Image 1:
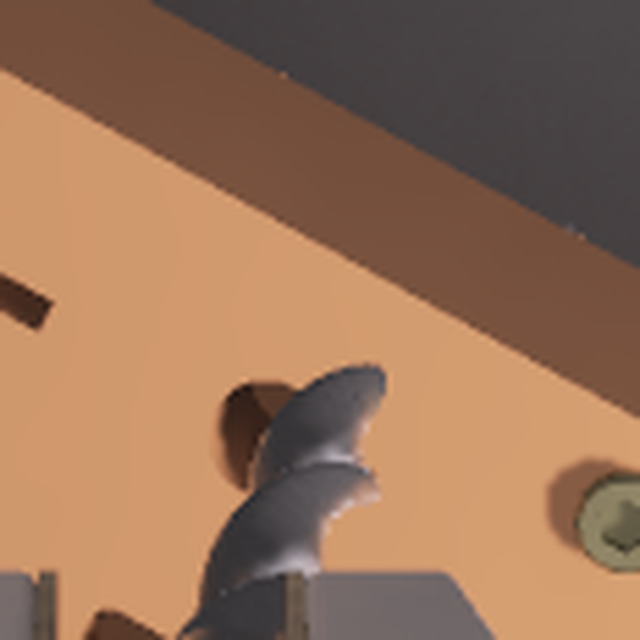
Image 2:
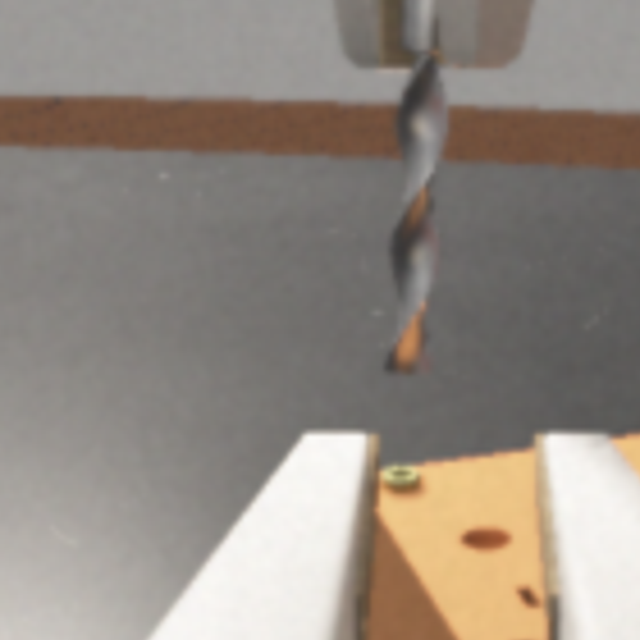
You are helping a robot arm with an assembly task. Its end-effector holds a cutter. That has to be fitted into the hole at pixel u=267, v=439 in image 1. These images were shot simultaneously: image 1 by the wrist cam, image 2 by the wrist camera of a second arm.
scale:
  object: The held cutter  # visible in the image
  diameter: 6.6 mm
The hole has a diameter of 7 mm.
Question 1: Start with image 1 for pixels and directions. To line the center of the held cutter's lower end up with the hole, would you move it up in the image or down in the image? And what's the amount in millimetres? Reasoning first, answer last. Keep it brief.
Leading end at (342, 413), hole at (267, 439)
Gap along the axis ≈ 24.3 mm
Pushed straight in, it lands at (389, 327)
Its miss has a component of 115.4 px up in the image
Scale that way ≈ 16.97 px/mm
Offset = 115.4 / 16.97 = 6.8 mm
Final answer: 6.8 mm down

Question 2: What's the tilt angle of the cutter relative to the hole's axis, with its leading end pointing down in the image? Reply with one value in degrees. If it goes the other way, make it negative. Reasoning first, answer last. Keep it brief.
Leading end at (342, 413)
30 mm back along its center line: (264, 604)
If it were straight, that would be at (268, 548)
The difference has a component of 56.6 px down in the image
At about 21.54 px/mm, that's 56.6 / 21.54 = 2.6 mm
Its tail end leans asin(2.6 / 30) = 5° that way, so its leading end points up in the image
Final answer: -5
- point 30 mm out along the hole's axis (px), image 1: (192, 561)
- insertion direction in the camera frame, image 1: [0.15, -0.20, 0.97]
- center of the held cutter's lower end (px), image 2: (409, 370)
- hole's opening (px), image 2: (485, 538)
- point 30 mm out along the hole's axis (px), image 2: (484, 329)
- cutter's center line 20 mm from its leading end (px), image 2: (416, 220)
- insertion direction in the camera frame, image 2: [0.01, 0.93, 0.36]
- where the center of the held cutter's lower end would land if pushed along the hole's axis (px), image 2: (413, 538)
